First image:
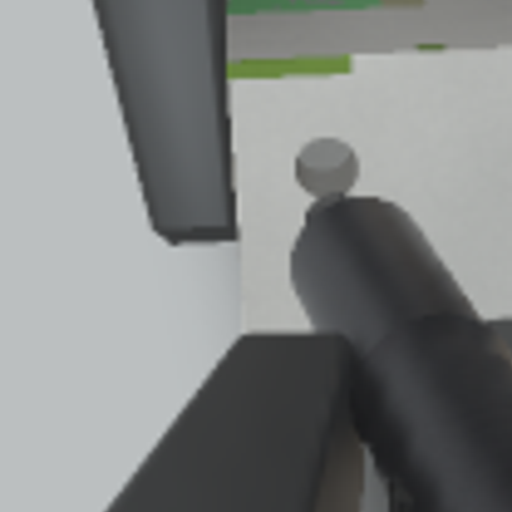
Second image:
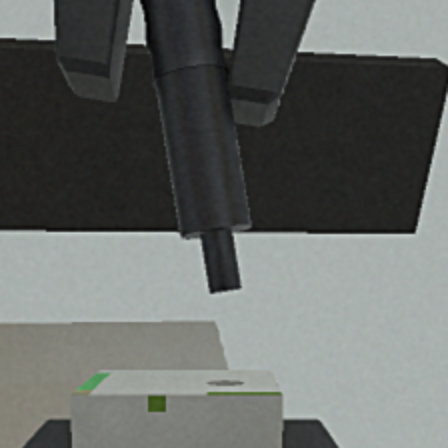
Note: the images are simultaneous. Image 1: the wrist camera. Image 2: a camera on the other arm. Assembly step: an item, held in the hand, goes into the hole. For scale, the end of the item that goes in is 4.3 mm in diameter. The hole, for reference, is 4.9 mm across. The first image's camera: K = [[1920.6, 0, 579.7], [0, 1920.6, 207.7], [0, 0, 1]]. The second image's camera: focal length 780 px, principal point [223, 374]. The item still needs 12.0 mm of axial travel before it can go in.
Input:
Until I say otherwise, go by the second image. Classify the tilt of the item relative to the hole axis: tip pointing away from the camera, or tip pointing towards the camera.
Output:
Towards
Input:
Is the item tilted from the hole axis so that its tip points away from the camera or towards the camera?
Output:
Towards
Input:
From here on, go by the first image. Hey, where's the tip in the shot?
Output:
[333, 219]
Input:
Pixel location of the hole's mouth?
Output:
[326, 168]
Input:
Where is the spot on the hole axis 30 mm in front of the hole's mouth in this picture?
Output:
[348, 309]
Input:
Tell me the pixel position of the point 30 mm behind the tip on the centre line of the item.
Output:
[448, 416]
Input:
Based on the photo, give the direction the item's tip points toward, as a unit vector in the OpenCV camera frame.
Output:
[-0.32, -0.36, 0.88]
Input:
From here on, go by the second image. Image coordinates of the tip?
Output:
[225, 291]
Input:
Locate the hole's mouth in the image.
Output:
[225, 383]
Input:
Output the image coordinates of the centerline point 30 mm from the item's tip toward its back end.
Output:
[187, 56]
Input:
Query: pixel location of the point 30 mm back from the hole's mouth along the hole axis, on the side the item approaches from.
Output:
[225, 146]
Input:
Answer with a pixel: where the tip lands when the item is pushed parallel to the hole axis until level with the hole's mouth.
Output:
[225, 382]
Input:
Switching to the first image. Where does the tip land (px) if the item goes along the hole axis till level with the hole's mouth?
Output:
[326, 170]
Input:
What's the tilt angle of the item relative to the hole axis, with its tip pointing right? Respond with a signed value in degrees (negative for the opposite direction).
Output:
-9
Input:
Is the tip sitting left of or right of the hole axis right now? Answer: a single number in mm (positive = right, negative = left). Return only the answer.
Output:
0
